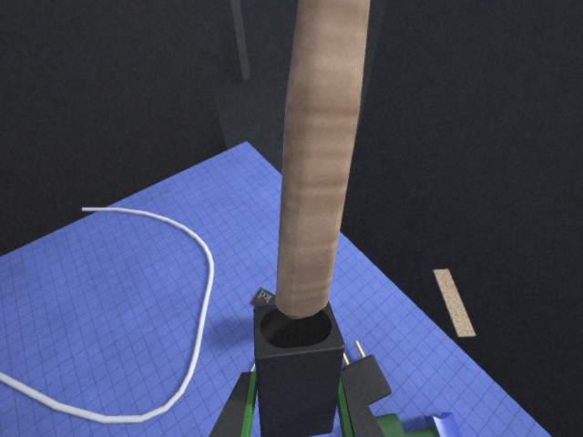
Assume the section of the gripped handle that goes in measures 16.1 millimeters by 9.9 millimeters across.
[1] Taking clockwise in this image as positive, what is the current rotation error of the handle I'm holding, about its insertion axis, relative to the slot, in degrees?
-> -11.4°
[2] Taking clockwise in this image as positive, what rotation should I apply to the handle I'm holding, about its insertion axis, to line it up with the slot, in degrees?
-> +11.4°
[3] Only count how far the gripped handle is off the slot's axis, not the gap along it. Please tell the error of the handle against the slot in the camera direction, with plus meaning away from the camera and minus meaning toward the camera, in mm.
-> +2.2 mm
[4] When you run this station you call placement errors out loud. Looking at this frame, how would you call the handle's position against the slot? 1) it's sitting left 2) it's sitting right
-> 2
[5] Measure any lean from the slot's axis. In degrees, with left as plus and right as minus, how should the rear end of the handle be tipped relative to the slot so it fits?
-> +3.3°
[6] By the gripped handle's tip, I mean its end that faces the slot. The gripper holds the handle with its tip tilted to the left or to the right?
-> The tip is tilted to the left.
